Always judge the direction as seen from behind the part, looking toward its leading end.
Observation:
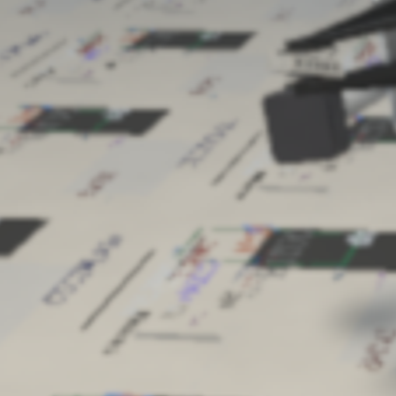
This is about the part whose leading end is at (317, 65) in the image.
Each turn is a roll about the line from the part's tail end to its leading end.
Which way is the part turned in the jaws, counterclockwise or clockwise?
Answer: counterclockwise
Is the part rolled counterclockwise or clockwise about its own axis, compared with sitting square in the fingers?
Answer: counterclockwise
